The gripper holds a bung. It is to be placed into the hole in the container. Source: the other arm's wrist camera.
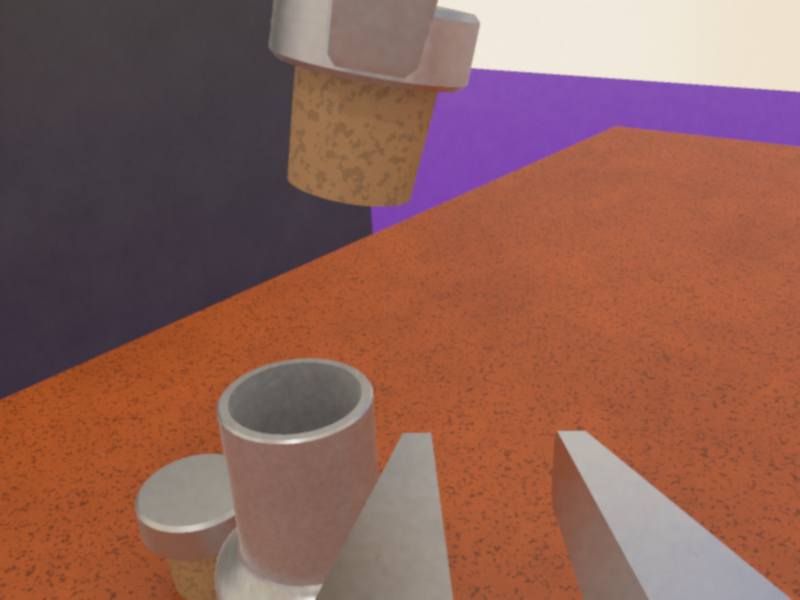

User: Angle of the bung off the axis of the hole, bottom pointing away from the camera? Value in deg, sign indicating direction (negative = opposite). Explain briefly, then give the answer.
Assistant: Bottom at (349, 186)
10 mm back along its center line: (359, 125)
If it were straight, that would be at (345, 125)
The difference has a component of 0.2 px farther from the camera
At about 1.42 px/mm, that's 0.2 / 1.42 = 0.1 mm
Its tail end leans asin(0.1 / 10) = 1° that way, so its bottom points closer to the camera
So: -1
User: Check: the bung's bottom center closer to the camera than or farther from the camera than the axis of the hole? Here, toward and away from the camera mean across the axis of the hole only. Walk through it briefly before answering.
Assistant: Bottom at (349, 186), hole at (295, 395)
Gap along the axis ≈ 32.0 mm
Pushed straight in, it lands at (363, 357)
Its miss has a component of 30.7 px farther from the camera
Scale that way ≈ 2.91 px/mm
Offset = 30.7 / 2.91 = 10.5 mm
So: farther
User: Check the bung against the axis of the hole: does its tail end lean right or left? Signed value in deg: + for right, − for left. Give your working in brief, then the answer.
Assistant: Bottom at (349, 186)
10 mm back along its center line: (359, 125)
If it were straight, that would be at (345, 125)
The difference has a component of 14.6 px right
At about 6.32 px/mm, that's 14.6 / 6.32 = 2.3 mm
Its tail end leans asin(2.3 / 10) = 13° that way, so its bottom points left
So: 13
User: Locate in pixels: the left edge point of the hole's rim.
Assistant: (228, 403)
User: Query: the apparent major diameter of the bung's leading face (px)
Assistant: 125
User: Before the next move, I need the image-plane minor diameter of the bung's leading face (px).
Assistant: 32
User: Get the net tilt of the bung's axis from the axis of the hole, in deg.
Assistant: 13
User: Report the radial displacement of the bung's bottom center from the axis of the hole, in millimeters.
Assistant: 16.2
